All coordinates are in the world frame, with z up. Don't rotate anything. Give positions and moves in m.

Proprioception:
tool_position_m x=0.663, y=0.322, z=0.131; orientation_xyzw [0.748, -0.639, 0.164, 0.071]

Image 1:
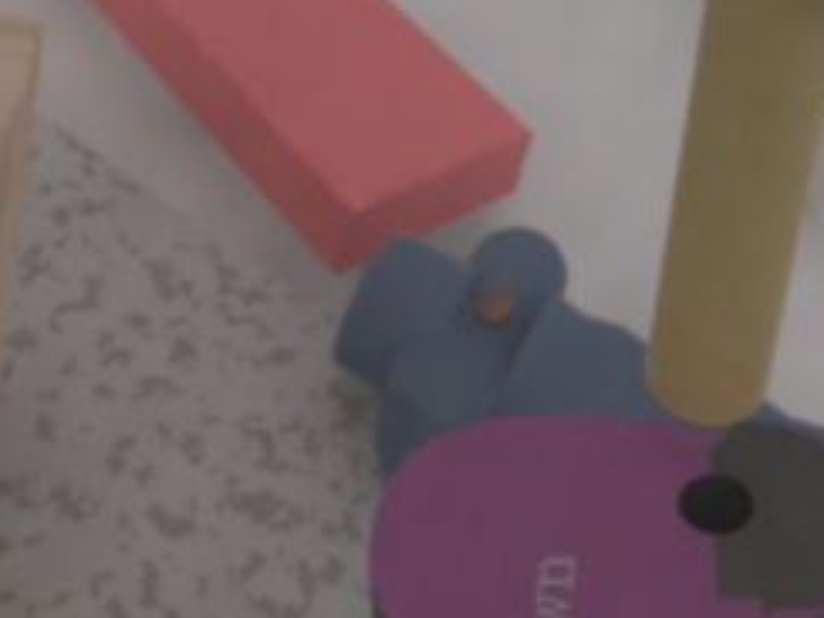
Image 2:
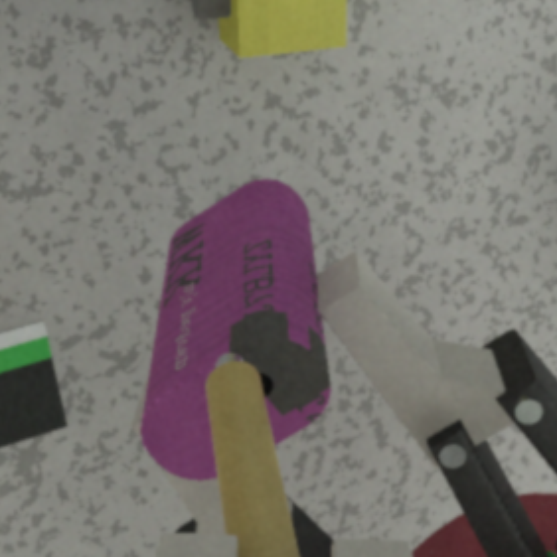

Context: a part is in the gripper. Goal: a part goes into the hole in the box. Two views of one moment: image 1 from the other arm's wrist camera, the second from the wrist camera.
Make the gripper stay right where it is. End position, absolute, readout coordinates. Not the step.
x=0.663, y=0.322, z=0.131
